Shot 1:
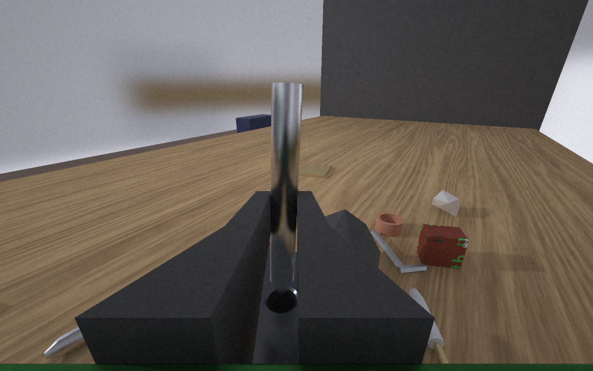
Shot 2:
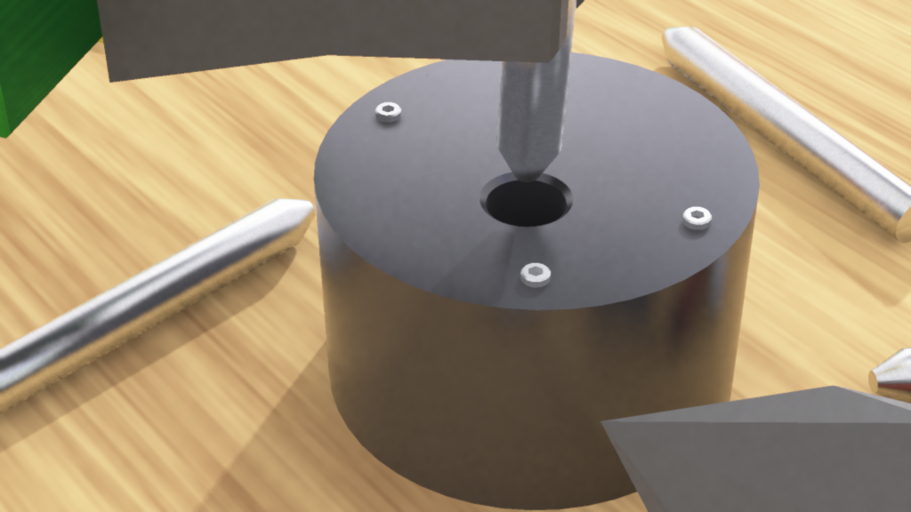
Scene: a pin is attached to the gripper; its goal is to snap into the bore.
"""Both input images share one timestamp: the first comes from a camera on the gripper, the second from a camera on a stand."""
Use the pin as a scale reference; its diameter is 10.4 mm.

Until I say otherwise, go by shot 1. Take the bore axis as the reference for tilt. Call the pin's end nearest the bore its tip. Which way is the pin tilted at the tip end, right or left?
Left

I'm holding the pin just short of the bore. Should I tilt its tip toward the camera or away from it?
Away from the camera.
